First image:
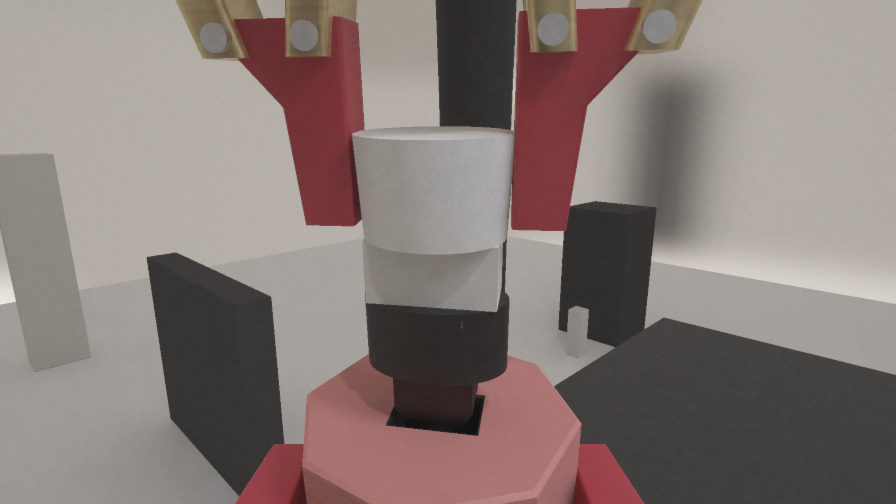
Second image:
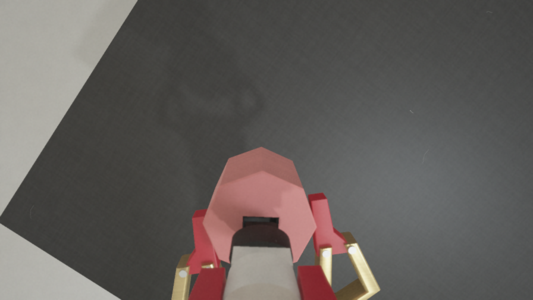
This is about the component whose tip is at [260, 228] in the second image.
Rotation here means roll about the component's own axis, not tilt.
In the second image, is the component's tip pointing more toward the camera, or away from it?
Away
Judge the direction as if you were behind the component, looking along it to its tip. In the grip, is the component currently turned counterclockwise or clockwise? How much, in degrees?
Clockwise, 3.5°
